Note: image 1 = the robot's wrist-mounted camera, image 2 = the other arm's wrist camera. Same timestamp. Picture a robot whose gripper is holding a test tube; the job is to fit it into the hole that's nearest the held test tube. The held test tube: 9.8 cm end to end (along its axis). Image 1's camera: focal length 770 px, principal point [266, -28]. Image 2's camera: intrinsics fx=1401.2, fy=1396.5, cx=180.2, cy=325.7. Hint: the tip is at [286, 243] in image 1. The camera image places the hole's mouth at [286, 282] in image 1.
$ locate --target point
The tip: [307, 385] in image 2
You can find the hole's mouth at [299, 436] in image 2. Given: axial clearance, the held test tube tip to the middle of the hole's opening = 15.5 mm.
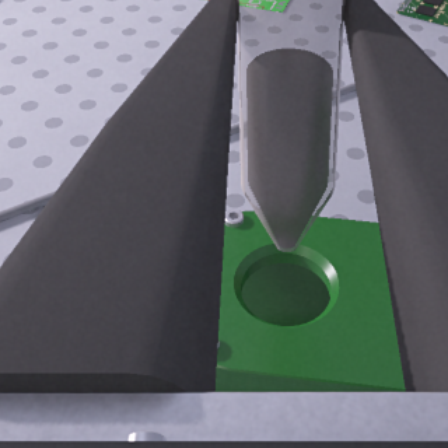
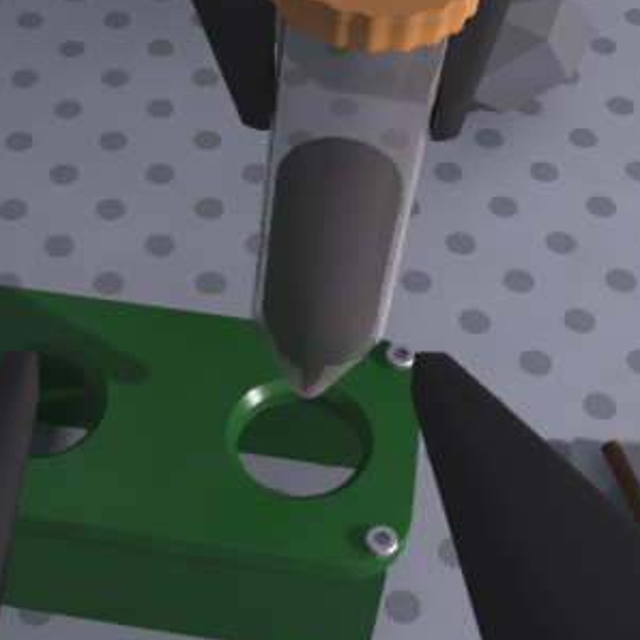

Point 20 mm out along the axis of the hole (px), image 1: [289, 227]
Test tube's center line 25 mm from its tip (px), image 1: [288, 169]
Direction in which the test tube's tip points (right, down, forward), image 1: [0.00, 0.89, 0.45]
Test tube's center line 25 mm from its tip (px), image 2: [320, 299]
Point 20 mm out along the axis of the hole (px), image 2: [306, 376]
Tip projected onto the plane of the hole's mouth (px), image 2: [301, 431]
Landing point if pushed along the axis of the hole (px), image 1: [284, 285]

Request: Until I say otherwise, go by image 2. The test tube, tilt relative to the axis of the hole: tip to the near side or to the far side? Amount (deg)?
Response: 1 degree to the near side

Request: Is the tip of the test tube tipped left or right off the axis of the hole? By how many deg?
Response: 1 degree left

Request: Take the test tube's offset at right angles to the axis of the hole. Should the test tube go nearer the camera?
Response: Yes

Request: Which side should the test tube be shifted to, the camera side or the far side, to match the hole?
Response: The camera side, 1.2 mm.
